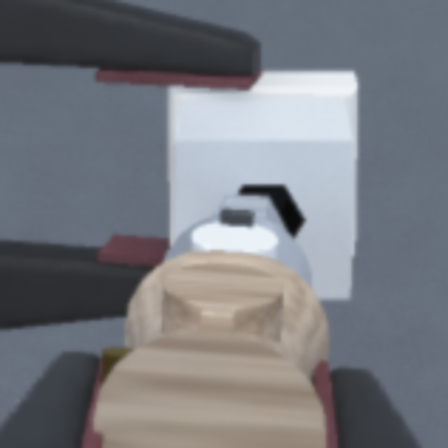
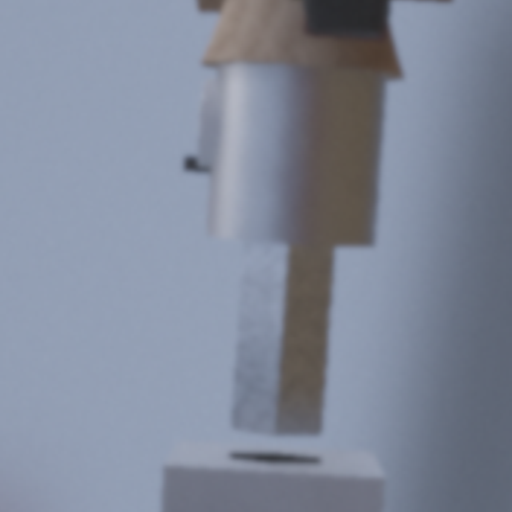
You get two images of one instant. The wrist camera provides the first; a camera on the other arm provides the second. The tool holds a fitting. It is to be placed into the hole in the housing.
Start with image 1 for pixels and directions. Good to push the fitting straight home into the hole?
No. Swing the fitting's tail end 3° to the right, pivoting on its leading end. Twist it 3° anticlockwise, as seen from its tail end. Shift the fitting 1.8 mm to the right. Then guide it straight in.
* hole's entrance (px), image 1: [263, 219]
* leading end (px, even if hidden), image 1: [246, 228]
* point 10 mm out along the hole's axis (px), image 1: [264, 252]
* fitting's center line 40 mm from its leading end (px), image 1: [215, 399]
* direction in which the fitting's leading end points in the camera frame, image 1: [0.09, -0.20, 0.98]
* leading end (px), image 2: [277, 429]
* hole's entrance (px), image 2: [275, 458]
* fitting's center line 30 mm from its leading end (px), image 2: [303, 58]
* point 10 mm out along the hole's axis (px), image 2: [282, 336]
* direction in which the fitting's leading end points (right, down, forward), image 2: [-0.07, 1.00, 0.06]
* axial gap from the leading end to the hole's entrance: 2.6 mm
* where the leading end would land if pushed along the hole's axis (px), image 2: [275, 460]
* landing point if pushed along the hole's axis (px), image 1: [246, 220]
